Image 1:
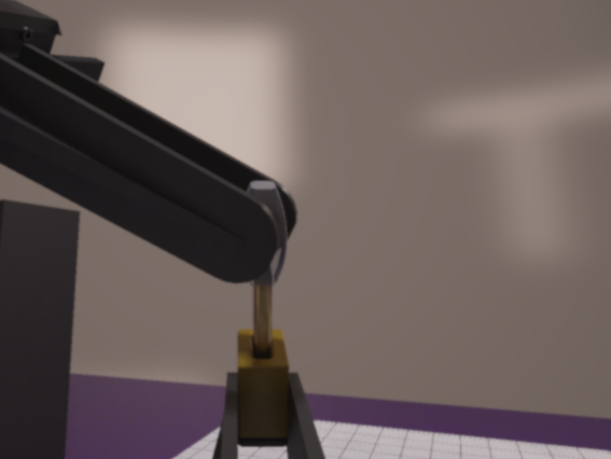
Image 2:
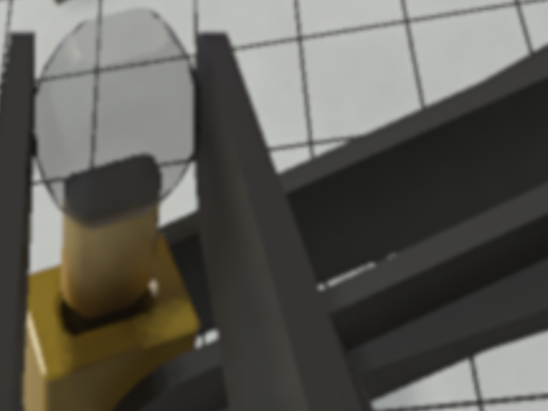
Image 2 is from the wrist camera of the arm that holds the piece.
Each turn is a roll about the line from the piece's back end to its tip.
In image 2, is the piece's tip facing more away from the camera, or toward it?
away

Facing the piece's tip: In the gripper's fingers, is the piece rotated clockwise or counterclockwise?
clockwise
